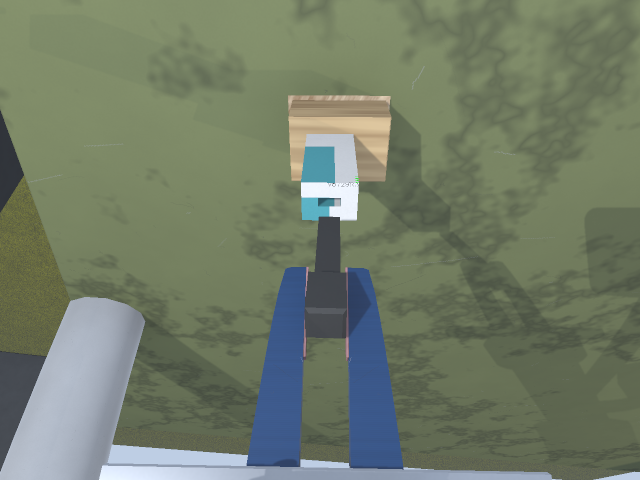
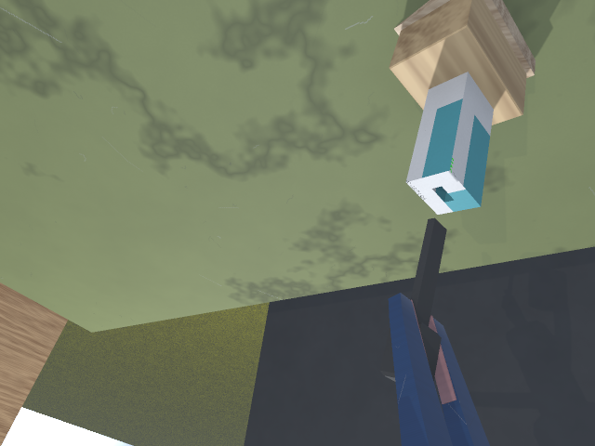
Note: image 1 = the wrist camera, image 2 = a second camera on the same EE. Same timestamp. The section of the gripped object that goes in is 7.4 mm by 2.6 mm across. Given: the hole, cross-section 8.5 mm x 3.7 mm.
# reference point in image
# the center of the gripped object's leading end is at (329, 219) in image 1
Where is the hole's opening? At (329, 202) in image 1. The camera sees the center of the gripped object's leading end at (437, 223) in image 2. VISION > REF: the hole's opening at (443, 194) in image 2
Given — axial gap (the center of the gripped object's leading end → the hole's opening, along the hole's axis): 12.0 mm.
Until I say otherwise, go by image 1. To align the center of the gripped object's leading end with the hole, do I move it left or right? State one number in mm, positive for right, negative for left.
0
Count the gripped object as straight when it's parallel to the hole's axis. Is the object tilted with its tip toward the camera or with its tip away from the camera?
It's tilted 2° with its tip away from the camera.
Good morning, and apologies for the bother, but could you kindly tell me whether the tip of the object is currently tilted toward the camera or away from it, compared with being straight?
Away
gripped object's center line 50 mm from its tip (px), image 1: (325, 321)
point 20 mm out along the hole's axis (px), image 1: (329, 232)
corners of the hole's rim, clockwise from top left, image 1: (318, 197), (341, 197), (340, 206), (318, 206)
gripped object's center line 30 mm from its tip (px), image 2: (420, 309)
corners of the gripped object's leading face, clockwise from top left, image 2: (428, 218), (435, 217), (447, 228), (439, 229)
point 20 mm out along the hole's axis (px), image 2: (433, 244)
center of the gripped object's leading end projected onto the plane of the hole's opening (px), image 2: (443, 194)
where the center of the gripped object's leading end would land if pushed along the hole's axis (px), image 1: (329, 202)
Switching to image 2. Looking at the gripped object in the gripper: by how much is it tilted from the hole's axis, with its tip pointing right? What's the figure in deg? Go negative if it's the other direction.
1
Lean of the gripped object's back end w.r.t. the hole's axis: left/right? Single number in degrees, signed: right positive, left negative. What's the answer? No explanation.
-1
